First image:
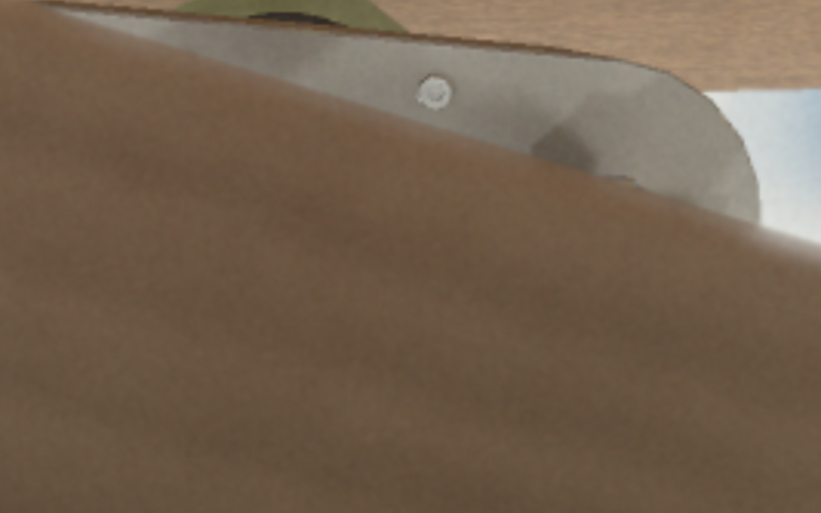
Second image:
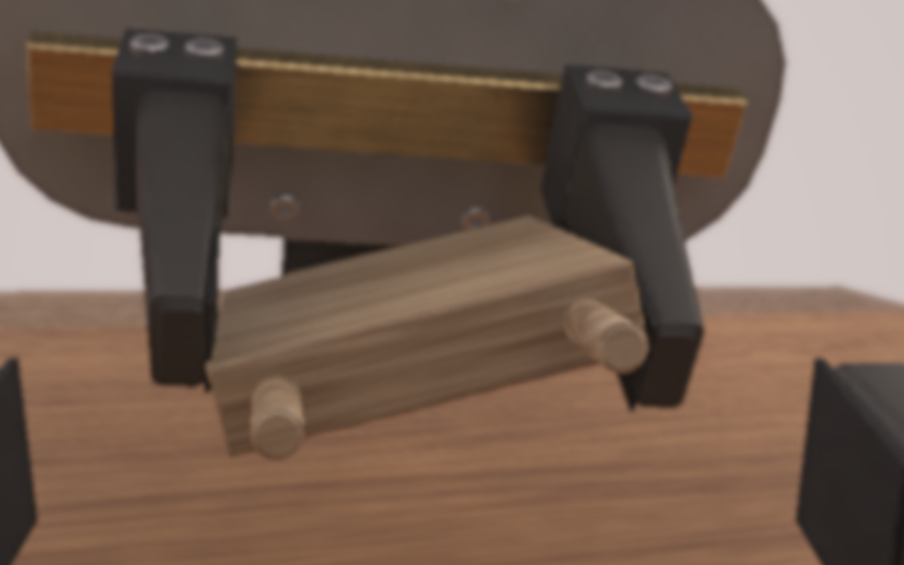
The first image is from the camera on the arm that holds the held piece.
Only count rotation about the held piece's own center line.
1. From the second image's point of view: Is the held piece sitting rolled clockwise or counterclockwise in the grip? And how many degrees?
Counterclockwise, 17 degrees
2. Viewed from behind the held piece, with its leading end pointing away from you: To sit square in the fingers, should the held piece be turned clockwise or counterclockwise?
Counterclockwise
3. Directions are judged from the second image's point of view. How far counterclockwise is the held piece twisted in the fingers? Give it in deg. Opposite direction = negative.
17
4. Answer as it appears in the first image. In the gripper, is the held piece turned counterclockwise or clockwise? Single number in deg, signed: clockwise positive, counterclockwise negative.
17
